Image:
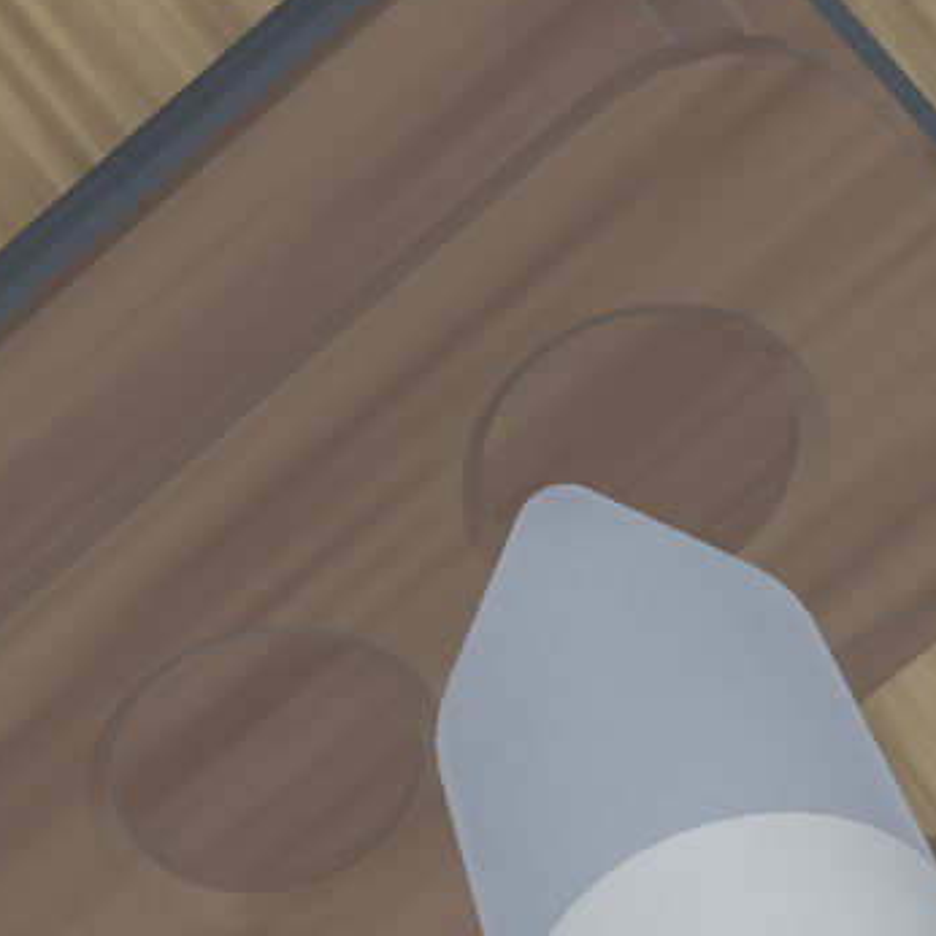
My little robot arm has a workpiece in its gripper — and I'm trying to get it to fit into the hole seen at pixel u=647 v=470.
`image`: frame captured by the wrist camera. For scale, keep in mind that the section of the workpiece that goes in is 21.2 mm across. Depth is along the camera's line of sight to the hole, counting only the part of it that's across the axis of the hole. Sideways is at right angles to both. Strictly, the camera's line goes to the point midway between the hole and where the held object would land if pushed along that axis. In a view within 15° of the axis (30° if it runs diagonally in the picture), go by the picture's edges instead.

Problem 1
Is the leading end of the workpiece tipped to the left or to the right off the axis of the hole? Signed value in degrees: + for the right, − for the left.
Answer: 0

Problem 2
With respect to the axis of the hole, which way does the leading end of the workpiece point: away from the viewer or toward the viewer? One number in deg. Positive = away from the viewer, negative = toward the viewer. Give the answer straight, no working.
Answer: 0

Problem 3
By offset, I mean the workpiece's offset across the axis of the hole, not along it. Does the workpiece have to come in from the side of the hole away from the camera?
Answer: No

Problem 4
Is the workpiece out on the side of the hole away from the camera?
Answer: No

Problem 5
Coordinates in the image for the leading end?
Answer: [561, 522]

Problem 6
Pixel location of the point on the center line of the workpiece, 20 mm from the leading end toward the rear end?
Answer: [640, 730]

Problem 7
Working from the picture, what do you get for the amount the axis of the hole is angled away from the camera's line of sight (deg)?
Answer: 34

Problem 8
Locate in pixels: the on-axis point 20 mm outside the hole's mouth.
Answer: [726, 644]

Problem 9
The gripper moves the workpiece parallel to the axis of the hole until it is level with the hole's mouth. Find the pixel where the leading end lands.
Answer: [502, 370]

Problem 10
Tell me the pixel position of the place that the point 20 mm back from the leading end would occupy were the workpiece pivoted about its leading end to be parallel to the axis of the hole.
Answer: [640, 730]

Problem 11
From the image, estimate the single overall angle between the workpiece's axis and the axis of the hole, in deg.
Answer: 0
